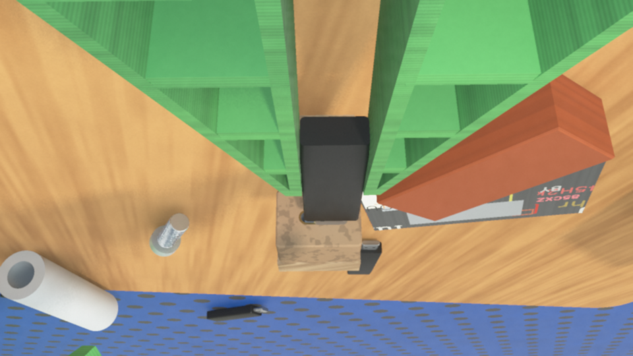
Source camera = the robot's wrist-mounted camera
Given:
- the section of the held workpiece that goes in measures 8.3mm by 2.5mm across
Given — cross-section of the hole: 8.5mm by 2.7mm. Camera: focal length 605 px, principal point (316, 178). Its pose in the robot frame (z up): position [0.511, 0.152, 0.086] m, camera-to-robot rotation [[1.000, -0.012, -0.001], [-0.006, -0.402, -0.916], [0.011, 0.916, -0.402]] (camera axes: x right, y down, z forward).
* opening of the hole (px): (318, 217)
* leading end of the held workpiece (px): (330, 220)
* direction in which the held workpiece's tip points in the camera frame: [0.01, 0.40, 0.92]
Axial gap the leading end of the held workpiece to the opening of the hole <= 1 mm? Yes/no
yes
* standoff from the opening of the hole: 0.2 mm
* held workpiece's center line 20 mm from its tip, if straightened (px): (332, 188)
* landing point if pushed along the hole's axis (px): (330, 220)
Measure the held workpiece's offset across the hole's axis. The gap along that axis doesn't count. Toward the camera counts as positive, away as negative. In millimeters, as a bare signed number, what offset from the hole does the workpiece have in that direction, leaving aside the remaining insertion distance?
0.8
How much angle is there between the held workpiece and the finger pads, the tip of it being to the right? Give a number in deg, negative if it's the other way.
0
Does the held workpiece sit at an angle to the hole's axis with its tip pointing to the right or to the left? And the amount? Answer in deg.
0°
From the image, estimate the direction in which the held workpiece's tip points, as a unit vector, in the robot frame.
[0.00, -1.00, 0.00]
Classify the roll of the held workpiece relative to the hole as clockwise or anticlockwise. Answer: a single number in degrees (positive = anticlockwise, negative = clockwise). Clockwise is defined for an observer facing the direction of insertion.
0
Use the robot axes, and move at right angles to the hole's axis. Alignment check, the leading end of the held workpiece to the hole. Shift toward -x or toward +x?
-x
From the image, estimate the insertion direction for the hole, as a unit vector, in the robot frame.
[0.00, -1.00, 0.00]
